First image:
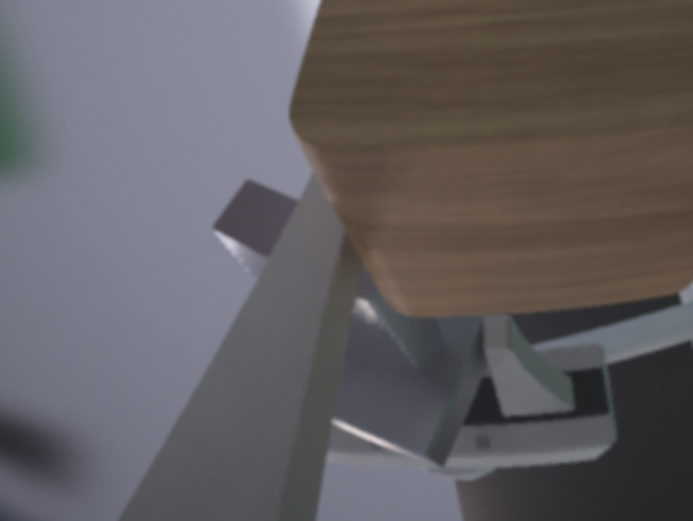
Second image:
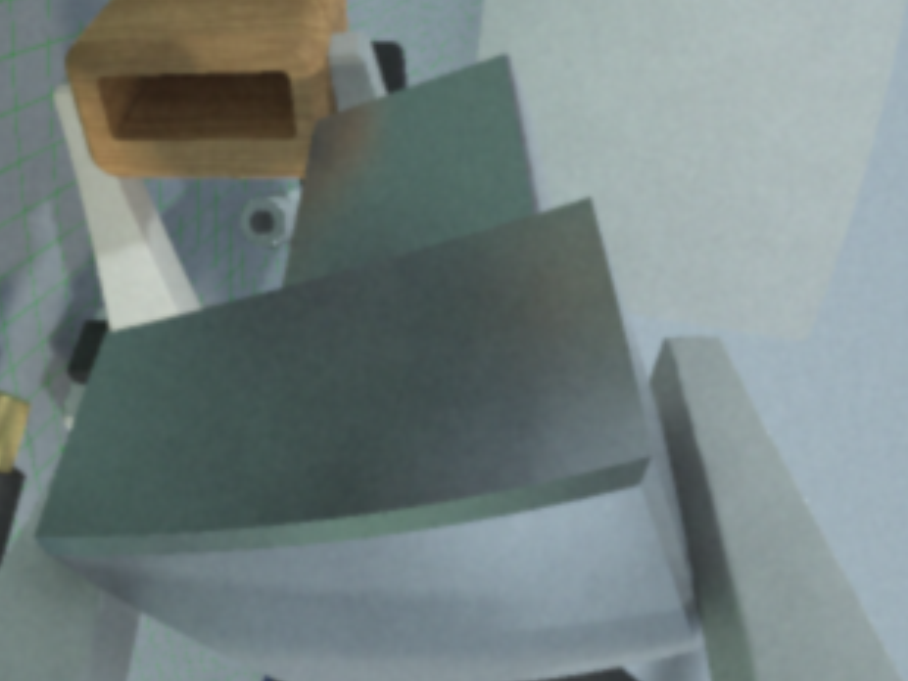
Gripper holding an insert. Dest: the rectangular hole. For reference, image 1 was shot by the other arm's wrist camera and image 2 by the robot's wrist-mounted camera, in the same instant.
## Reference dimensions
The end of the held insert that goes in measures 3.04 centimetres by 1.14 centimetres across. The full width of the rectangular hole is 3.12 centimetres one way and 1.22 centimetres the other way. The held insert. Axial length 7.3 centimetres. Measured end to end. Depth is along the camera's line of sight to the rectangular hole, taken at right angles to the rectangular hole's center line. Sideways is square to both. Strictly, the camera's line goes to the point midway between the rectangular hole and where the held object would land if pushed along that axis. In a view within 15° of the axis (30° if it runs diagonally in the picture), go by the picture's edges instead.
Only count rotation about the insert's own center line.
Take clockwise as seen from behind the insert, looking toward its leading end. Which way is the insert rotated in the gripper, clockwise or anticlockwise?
anticlockwise
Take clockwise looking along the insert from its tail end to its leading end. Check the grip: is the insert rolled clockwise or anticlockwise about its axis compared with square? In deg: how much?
22° anticlockwise
